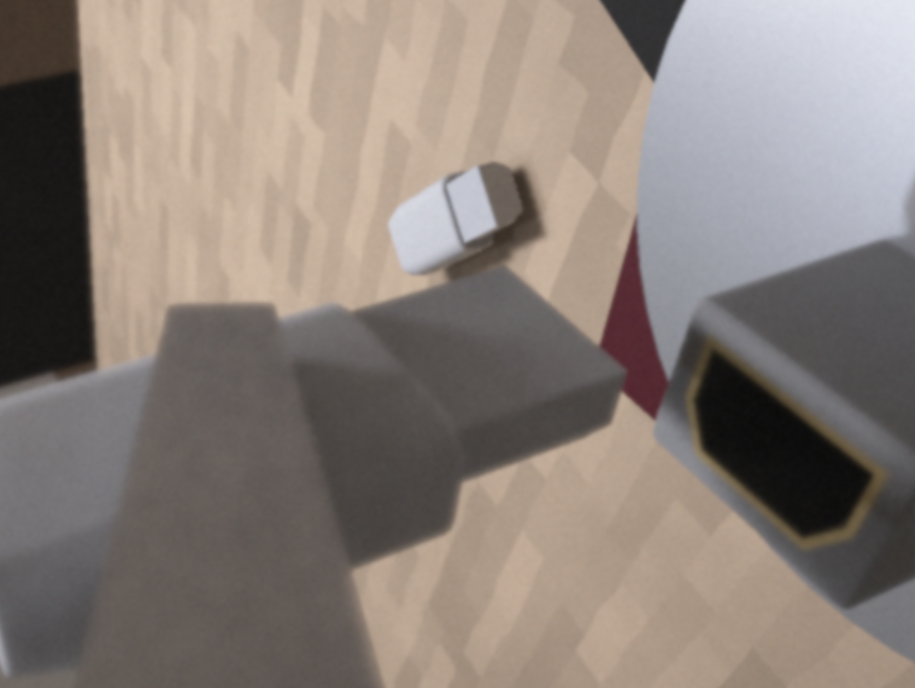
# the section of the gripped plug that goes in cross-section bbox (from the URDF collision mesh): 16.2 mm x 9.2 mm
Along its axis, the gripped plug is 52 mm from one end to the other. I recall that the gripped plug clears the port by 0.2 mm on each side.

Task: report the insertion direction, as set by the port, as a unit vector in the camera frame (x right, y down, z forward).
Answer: [0.90, -0.30, 0.31]
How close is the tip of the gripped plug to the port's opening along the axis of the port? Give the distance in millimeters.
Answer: 10 mm
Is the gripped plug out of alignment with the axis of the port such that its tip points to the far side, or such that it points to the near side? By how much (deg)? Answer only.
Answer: Far side, 0.1°
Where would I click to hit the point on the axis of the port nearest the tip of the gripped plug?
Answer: (669, 490)
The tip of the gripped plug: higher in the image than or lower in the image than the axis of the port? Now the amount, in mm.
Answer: Higher, 13 mm
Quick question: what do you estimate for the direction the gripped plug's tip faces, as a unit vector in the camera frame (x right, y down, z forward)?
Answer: [0.90, -0.30, 0.31]
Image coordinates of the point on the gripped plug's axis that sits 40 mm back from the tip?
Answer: (119, 503)
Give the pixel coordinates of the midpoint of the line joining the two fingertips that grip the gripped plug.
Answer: (223, 412)
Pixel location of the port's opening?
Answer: (768, 451)
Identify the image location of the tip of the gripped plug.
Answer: (554, 357)
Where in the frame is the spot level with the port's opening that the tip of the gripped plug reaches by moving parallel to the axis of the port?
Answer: (649, 326)
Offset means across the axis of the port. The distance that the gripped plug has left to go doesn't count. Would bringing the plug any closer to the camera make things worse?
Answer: No
